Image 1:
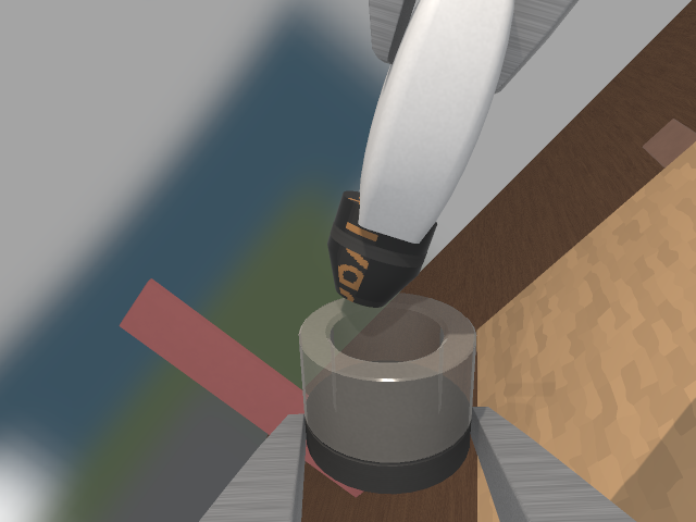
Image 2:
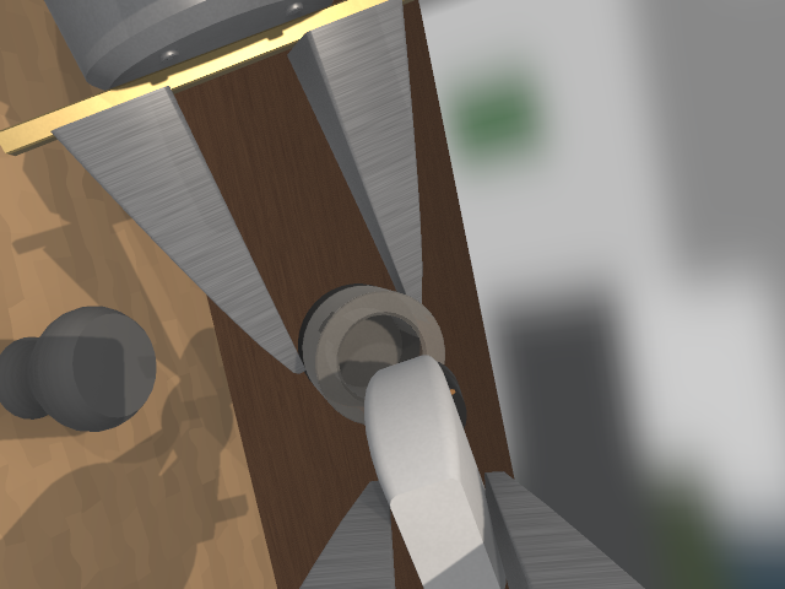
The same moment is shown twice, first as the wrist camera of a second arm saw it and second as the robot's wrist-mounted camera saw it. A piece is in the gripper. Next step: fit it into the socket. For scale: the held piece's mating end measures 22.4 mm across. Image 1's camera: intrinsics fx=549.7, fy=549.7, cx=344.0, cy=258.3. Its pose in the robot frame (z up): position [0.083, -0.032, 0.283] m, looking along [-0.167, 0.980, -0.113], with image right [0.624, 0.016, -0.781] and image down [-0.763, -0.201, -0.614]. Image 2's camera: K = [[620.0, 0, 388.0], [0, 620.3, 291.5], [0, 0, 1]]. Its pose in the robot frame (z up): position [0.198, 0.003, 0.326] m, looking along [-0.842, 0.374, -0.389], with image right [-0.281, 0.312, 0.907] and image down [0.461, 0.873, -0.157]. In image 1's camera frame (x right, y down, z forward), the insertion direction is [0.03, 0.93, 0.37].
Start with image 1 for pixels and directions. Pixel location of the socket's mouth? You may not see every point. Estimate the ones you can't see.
(386, 329)
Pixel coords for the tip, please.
(360, 295)
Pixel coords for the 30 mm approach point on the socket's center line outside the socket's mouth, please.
(385, 200)
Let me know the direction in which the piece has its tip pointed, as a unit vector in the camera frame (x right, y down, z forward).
[-0.30, 0.91, 0.28]
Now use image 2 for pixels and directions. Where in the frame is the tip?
(416, 379)
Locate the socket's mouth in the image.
(382, 359)
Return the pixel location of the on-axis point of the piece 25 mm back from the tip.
(424, 423)
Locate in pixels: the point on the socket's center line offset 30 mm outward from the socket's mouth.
(420, 382)
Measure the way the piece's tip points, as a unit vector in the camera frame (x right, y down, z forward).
[-0.04, -0.30, 0.95]
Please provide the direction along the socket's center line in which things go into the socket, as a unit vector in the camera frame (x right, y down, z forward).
[-0.31, -0.09, 0.95]
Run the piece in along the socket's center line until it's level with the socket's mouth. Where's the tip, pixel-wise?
(410, 376)
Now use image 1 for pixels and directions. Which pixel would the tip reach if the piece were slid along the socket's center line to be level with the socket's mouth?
(360, 312)
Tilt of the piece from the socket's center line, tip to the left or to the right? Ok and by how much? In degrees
19° left
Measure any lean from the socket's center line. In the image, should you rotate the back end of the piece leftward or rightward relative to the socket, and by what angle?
Leftward, 19°
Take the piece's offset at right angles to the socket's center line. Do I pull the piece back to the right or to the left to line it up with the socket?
right
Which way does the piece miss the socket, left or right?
left
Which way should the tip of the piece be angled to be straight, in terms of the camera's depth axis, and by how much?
Away from the camera, 6°
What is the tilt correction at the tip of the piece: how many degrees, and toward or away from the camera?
6° away from the camera
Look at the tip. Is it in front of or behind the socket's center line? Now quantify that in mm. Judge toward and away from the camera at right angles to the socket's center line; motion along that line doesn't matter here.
8 mm behind
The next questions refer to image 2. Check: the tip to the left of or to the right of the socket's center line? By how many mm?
9 mm right
